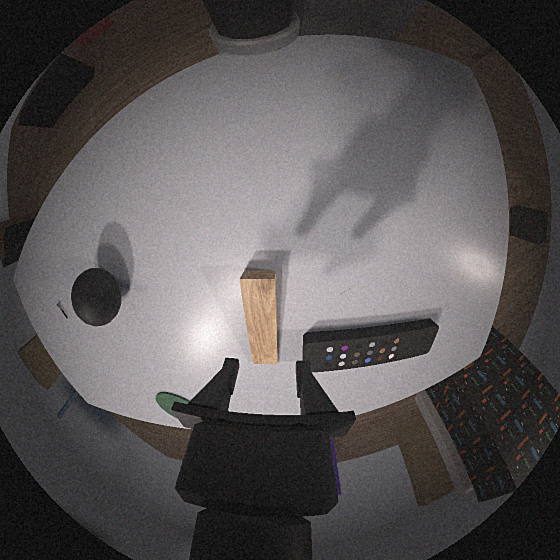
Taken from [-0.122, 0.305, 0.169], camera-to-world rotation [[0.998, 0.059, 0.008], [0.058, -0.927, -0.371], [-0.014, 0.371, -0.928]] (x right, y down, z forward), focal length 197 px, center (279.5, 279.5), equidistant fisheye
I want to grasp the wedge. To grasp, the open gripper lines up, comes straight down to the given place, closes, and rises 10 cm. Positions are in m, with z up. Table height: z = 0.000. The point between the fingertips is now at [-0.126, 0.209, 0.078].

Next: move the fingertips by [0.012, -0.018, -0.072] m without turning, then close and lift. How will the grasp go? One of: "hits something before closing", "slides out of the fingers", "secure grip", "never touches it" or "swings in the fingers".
hits something before closing

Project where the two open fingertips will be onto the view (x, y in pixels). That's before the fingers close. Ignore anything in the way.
[265, 325] and [302, 325]

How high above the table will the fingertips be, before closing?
0.007 m
